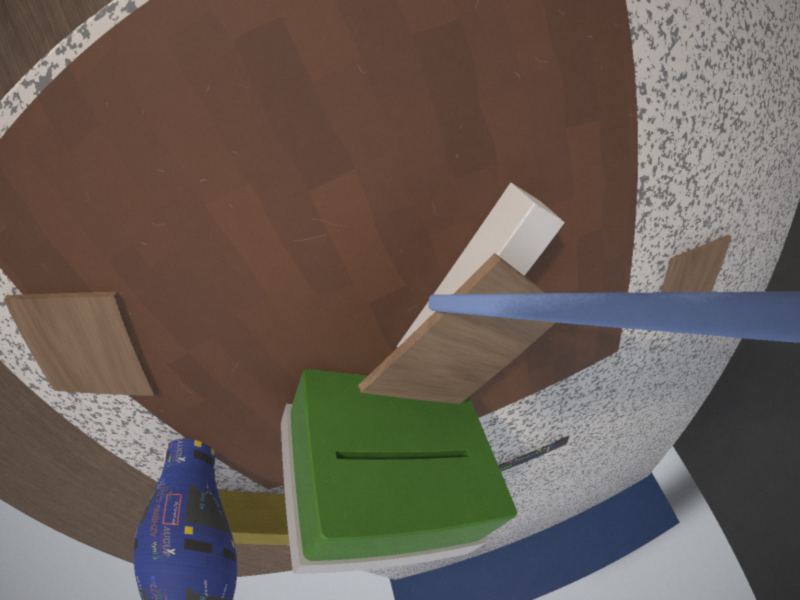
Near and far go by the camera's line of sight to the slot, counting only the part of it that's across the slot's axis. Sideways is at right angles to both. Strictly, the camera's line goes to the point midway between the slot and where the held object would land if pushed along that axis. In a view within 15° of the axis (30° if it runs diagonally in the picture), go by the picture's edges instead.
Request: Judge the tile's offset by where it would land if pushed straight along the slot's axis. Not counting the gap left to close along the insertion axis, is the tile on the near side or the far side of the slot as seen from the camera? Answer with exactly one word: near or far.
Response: far
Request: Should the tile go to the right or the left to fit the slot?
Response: It should go to the right.
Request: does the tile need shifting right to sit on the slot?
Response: yes
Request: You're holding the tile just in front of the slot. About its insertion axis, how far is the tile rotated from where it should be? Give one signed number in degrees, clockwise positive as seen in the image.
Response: -12°
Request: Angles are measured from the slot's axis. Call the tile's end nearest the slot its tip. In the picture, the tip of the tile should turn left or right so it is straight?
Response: right
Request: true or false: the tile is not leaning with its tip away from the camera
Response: true
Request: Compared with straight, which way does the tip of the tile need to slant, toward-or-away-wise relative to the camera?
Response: Away from the camera
